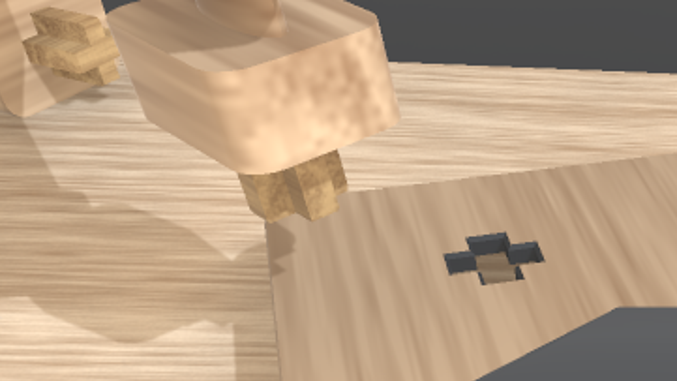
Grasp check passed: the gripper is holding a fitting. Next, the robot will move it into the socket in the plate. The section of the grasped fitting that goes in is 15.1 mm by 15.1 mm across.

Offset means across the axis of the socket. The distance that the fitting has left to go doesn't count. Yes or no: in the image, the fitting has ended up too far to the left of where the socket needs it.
Yes

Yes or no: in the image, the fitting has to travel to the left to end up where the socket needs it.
No

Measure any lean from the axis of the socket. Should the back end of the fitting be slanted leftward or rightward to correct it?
It should be slanted rightward.

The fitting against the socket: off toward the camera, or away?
toward the camera

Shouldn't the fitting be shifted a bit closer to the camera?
No

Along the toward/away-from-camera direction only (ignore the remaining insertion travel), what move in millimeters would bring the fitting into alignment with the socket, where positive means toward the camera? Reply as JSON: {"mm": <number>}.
{"mm": -3.5}

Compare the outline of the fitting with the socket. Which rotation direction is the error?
Counterclockwise

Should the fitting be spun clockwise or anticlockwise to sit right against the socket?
clockwise

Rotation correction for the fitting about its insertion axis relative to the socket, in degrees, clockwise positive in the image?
+28
